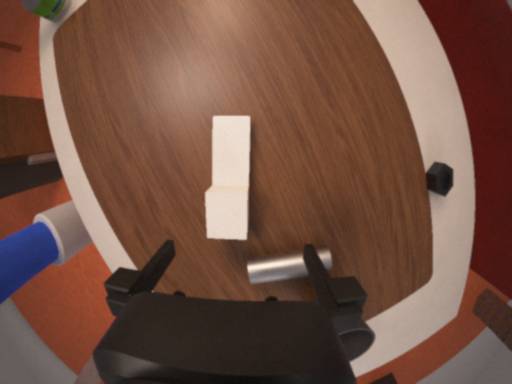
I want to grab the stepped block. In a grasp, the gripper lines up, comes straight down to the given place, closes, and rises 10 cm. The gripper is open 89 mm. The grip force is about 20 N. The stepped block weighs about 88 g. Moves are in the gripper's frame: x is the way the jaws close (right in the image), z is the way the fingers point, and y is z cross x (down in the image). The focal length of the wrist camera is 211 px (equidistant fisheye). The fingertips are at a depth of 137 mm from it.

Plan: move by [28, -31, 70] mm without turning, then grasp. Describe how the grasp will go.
A finger hits the stepped block on the way in.

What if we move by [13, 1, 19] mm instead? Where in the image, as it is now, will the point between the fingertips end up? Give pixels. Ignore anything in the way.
[256, 240]

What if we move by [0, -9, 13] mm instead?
[239, 231]
